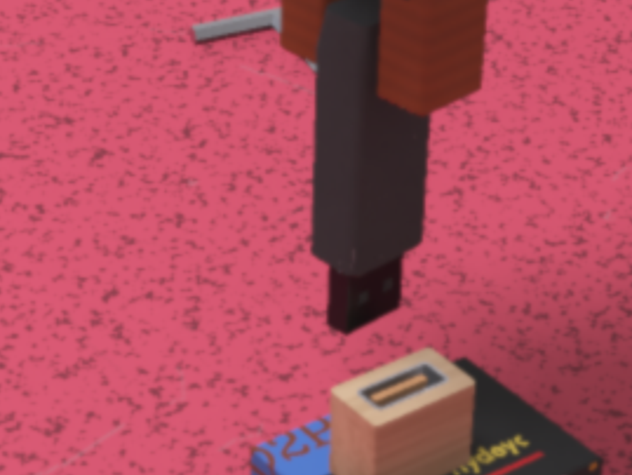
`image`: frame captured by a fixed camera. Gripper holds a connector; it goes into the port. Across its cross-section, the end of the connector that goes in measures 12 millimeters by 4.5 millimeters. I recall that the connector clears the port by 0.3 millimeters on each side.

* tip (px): (363, 316)
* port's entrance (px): (402, 386)
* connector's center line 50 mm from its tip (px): (377, 13)
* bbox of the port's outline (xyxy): [358, 363, 446, 408]
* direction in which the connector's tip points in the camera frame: [0.00, 0.77, 0.64]
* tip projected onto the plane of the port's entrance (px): (363, 323)
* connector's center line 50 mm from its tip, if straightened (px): (373, 17)
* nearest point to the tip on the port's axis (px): (403, 378)

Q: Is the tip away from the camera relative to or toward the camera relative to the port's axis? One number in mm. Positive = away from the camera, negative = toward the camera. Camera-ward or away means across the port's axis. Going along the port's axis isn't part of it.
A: 16

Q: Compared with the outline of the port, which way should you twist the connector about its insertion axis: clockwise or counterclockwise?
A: Twist it clockwise.

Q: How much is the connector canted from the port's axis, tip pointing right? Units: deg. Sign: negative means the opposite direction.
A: -1

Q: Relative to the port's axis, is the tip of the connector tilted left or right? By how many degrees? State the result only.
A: left, 1°

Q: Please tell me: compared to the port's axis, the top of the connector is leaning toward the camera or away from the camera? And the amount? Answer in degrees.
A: away, 1°
